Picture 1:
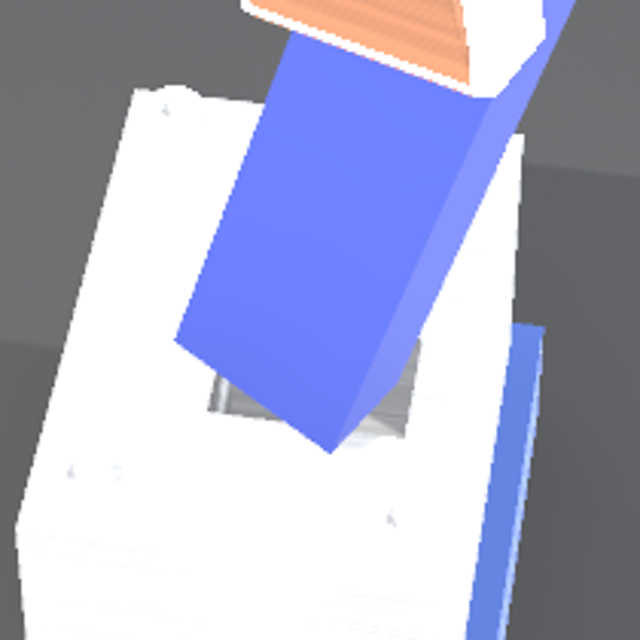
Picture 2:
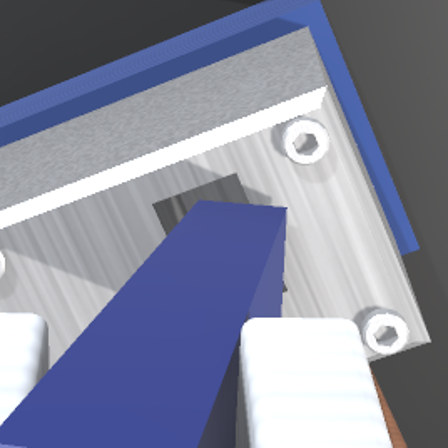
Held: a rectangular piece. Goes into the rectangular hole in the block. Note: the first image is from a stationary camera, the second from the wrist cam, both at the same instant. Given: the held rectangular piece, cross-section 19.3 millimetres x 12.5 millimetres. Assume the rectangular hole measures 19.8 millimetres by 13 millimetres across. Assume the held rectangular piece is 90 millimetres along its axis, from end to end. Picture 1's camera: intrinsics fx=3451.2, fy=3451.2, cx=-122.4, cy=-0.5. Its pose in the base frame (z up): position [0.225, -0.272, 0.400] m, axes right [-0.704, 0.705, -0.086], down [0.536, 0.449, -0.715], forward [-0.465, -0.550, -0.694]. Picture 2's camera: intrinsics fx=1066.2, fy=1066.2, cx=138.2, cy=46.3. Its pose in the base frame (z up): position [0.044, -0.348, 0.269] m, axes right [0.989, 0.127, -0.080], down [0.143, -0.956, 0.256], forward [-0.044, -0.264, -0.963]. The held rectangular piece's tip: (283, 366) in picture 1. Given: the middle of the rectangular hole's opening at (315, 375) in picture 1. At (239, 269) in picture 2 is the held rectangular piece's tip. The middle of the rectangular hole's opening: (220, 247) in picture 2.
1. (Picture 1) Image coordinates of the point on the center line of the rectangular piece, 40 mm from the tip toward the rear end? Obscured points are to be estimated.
(394, 104)

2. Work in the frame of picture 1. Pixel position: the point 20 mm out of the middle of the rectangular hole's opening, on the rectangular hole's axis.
(315, 243)

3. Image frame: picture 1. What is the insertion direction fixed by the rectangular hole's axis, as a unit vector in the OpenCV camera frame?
[0.09, 0.71, 0.69]

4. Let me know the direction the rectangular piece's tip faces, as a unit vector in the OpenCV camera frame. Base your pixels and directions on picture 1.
[-0.17, 0.68, 0.71]

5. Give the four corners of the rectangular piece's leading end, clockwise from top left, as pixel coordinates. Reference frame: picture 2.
(204, 204), (282, 211), (275, 336), (198, 327)

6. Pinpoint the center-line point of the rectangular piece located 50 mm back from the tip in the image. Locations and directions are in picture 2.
(183, 389)

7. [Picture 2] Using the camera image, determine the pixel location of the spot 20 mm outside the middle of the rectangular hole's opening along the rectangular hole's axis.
(219, 316)

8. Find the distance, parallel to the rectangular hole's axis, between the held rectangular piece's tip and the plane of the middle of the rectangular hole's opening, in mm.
2.9 mm

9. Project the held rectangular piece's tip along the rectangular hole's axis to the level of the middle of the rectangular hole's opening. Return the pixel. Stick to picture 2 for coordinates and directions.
(239, 260)

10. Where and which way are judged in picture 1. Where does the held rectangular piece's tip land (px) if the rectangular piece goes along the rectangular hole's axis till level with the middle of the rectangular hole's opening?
(283, 384)

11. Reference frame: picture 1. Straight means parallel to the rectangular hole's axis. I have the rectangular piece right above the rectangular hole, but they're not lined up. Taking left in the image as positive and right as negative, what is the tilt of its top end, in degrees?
-15°

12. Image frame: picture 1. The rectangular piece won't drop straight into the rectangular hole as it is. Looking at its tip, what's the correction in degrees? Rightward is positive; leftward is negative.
+15°

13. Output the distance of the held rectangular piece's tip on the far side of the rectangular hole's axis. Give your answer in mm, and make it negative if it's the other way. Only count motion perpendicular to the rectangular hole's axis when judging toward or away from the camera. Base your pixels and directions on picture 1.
-1.3

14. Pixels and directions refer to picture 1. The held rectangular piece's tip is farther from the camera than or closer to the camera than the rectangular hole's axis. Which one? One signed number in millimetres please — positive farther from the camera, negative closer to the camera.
-1.3

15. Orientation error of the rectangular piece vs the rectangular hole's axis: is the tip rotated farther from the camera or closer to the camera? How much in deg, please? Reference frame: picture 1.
Farther, 1°

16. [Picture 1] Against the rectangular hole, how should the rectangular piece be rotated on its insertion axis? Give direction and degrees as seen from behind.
Anticlockwise 24°

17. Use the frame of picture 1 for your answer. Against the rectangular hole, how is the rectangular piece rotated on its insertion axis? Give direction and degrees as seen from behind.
Clockwise 24°

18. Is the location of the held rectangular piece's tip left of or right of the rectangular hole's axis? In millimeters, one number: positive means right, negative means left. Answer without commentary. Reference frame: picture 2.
+2.7

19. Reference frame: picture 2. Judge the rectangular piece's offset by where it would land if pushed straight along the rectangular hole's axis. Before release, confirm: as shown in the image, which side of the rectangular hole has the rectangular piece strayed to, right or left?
Right

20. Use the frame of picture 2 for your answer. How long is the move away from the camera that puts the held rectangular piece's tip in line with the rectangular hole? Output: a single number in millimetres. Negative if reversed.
-2.0

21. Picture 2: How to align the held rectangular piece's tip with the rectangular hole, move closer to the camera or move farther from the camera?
Closer

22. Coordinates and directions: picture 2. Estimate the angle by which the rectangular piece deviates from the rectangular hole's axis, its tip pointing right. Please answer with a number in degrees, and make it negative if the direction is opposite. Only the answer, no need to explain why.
+7

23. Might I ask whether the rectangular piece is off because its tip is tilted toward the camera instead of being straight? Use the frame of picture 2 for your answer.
No

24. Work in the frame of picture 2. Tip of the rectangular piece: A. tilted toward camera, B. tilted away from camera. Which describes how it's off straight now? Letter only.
B
